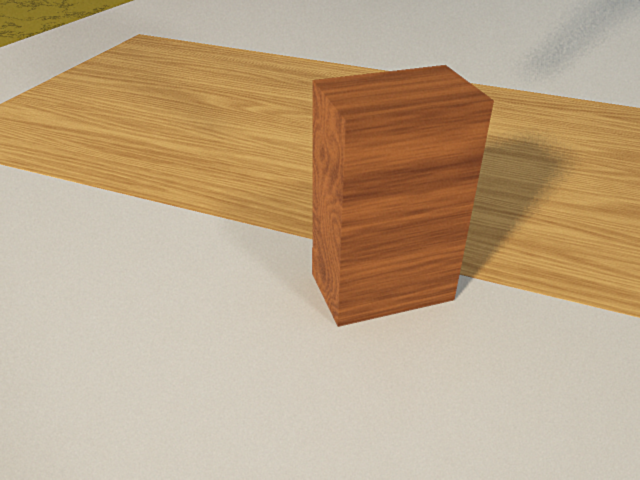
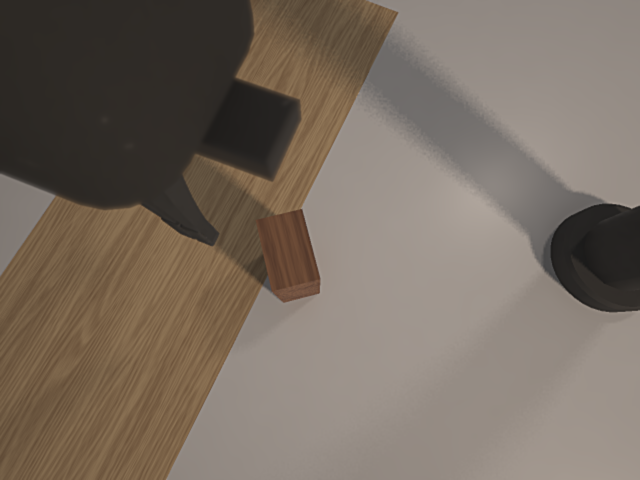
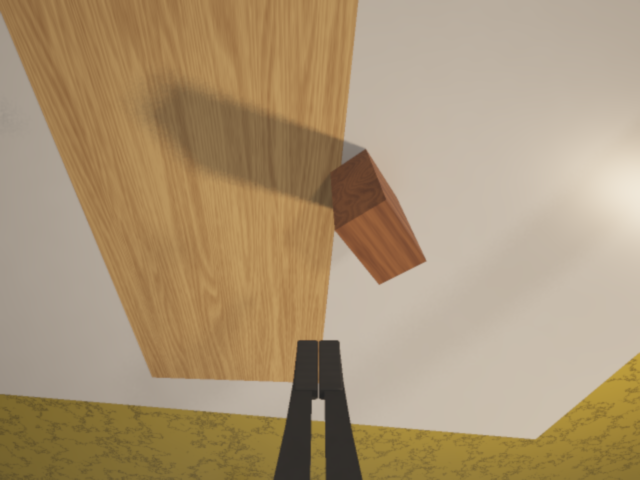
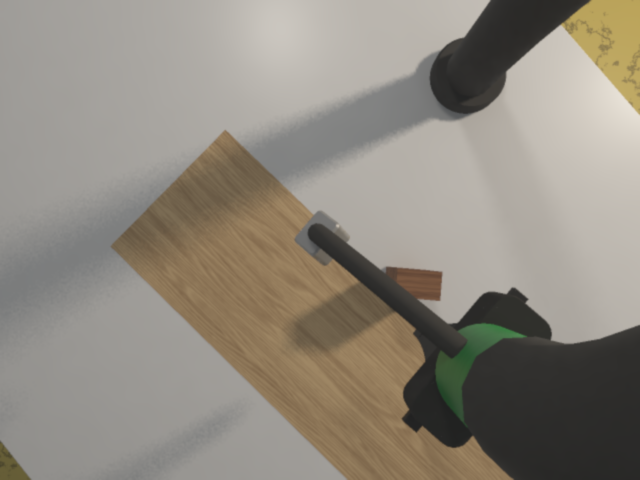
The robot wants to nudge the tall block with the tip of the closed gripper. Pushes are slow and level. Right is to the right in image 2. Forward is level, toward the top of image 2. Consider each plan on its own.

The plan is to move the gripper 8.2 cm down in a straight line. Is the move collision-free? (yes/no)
yes

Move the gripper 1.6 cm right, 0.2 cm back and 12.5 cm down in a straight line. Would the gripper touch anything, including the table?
Yes.
